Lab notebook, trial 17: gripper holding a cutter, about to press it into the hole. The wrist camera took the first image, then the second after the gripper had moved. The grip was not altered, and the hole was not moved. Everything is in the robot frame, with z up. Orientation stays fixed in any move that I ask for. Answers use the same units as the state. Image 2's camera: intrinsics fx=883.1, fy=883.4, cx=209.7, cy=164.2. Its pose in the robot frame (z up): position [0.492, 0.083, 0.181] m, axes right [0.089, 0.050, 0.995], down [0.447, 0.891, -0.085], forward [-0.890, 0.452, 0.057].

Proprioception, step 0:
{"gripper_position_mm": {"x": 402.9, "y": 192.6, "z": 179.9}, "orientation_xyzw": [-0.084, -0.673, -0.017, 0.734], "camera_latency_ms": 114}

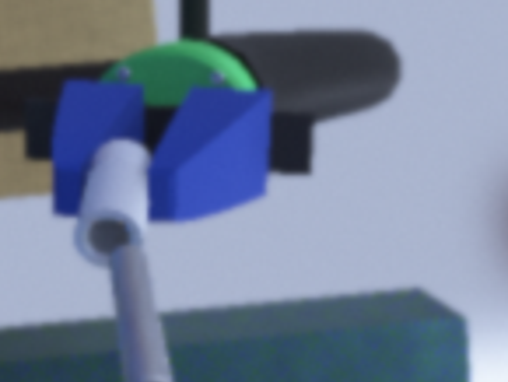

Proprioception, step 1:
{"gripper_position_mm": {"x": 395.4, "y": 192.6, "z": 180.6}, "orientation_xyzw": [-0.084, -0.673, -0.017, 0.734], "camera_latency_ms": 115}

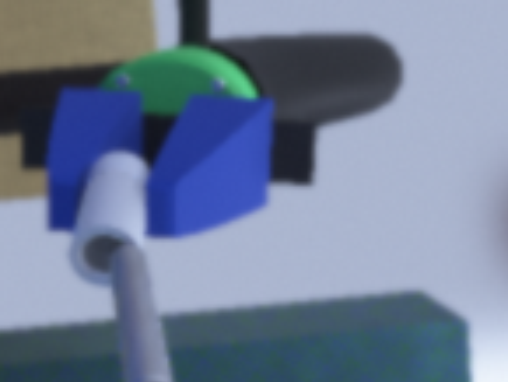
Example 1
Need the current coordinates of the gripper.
{"x": 395.4, "y": 192.6, "z": 180.6}

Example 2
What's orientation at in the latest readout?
[-0.084, -0.673, -0.017, 0.734]

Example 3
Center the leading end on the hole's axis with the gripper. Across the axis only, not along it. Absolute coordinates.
{"x": 394.9, "y": 192.2, "z": 175.3}

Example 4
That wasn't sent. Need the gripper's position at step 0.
{"x": 402.9, "y": 192.6, "z": 179.9}
